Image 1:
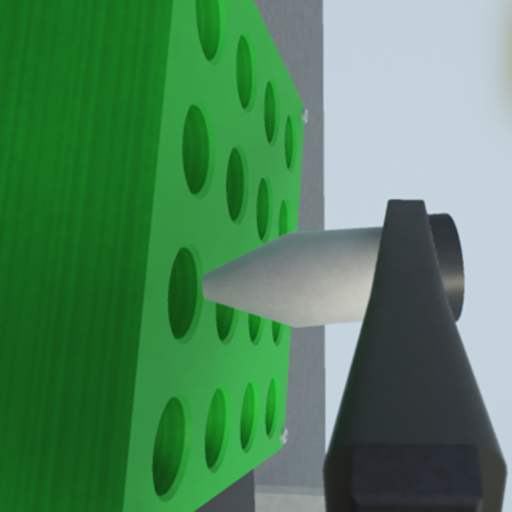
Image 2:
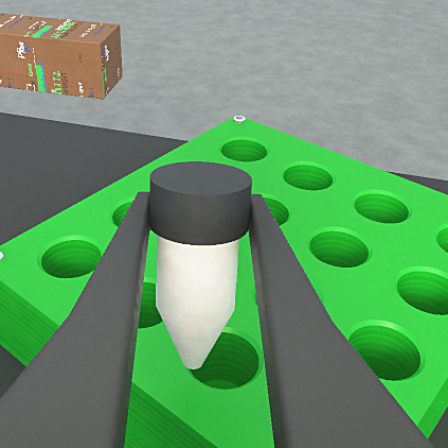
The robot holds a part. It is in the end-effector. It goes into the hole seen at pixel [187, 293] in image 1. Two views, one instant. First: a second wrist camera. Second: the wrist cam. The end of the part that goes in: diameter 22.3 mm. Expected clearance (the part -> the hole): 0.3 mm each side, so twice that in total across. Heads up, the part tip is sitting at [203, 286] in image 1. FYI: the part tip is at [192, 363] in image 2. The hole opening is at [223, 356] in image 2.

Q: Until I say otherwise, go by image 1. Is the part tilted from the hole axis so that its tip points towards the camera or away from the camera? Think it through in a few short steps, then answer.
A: If it were straight, the part would be seen about 72° from end-on
It's seen about 83° from end-on
Its back end leans 83 - 72 = 11° away from the camera, so its tip points towards the camera
=> Towards
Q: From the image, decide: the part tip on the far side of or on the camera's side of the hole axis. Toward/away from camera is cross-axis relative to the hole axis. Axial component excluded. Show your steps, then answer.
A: Image 1: tip at [203, 286], hole at [187, 293]
Image 2: tip at [192, 363], hole at [223, 356]
Let g be the gap along the axis, d the offset away from image 1's camera, and s the offset downward in image 1
s ≈ -1.8 mm
In image 1 it looks 3.5 mm out along the axis: 0.94 g + 0.33 d = 3.5
In image 2 it looks -8.8 mm across the axis (right is positive): 0.52 d + 0.86 s = -8.8
Solving: g = 8.6 mm, d = -13.9 mm
=> Camera's side
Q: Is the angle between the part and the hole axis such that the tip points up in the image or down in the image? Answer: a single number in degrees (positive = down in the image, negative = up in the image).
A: 7
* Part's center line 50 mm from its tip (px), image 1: [416, 270]
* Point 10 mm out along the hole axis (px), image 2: [224, 334]
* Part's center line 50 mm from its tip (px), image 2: [199, 205]
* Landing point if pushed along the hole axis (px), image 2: [192, 382]
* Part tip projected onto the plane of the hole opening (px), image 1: [166, 285]
